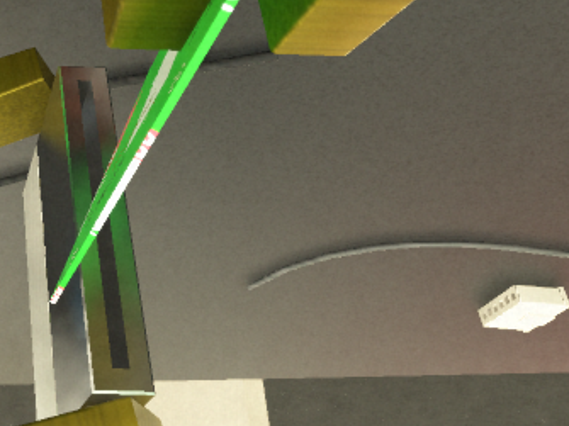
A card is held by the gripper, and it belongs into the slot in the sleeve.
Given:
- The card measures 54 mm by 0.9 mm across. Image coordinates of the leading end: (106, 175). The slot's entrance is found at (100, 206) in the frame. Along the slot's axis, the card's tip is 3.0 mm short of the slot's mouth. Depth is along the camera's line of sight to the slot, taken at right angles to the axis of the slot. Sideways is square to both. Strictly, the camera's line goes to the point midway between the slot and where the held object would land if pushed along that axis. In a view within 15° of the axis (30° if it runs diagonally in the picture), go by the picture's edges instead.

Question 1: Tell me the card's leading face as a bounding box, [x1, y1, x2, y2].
[52, 75, 150, 297]
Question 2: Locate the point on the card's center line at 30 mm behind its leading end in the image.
(151, 93)
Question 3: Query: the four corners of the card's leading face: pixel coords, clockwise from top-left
(146, 75), (150, 77), (57, 297), (52, 294)
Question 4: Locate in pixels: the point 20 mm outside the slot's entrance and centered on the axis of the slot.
(123, 157)
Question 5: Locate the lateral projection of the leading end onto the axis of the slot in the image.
(103, 199)
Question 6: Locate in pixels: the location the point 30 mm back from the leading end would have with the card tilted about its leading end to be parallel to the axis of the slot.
(143, 92)
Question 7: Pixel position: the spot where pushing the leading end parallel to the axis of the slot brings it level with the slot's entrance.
(103, 182)
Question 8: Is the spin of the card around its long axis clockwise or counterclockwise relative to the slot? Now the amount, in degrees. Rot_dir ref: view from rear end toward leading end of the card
clockwise, 27°
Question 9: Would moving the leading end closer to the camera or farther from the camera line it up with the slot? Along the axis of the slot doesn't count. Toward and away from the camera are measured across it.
closer
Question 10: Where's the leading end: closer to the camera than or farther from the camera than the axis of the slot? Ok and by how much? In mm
farther, 4.9 mm
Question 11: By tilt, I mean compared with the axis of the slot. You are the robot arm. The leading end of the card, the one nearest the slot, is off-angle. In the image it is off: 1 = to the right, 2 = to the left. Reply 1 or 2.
2
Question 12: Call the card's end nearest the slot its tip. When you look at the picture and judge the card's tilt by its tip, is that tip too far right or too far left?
The tip is too far left.
